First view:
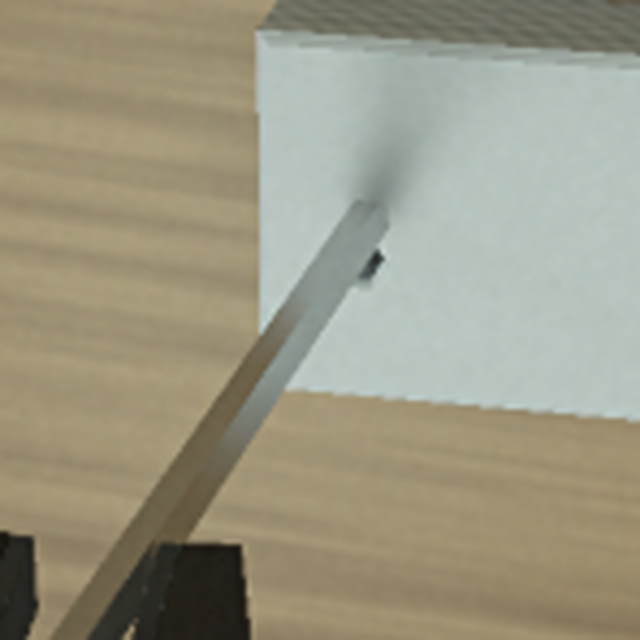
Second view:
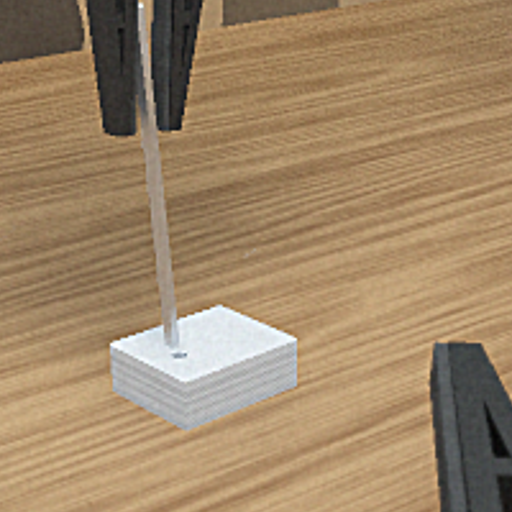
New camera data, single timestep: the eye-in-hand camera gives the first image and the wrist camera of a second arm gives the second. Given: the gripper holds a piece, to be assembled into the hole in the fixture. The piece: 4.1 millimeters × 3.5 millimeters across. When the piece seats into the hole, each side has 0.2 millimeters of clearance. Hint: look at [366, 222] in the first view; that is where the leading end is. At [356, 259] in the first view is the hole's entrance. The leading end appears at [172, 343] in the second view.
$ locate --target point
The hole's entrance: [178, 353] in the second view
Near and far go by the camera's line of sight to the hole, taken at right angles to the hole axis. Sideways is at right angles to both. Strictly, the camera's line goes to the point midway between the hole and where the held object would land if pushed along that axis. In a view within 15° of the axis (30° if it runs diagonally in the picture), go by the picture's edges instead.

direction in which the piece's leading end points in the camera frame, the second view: [0.08, 0.83, 0.55]
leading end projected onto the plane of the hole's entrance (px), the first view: [369, 215]
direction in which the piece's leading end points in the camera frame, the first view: [0.27, -0.56, 0.78]
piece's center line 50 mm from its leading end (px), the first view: [166, 520]
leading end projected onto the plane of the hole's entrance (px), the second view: [172, 348]
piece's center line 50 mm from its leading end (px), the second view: [151, 152]
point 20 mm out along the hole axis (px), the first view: [311, 362]

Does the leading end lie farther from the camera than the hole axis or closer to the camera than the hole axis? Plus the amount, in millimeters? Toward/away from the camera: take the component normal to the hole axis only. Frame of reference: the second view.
farther, 3.6 mm

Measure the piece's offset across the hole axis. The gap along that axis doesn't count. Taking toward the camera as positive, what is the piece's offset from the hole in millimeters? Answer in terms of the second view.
-3.6 mm

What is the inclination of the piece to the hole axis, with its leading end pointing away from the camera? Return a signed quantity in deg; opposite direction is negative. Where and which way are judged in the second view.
4

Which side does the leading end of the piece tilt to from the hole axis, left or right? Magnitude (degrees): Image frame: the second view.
right, 4°
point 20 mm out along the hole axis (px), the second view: [176, 278]

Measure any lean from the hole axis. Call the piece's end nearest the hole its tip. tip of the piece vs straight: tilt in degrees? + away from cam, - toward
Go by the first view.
-3°

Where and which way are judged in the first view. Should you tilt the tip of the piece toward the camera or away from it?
away
